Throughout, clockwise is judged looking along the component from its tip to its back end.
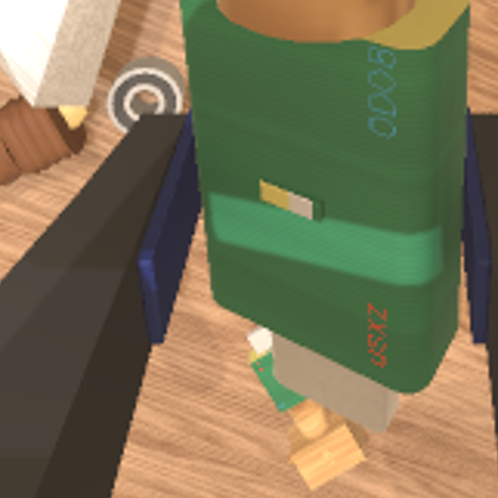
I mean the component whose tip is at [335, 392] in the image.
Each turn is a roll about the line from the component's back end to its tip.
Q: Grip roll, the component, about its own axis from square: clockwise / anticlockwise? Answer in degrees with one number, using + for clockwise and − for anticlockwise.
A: -27

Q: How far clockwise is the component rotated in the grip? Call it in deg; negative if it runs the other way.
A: -27
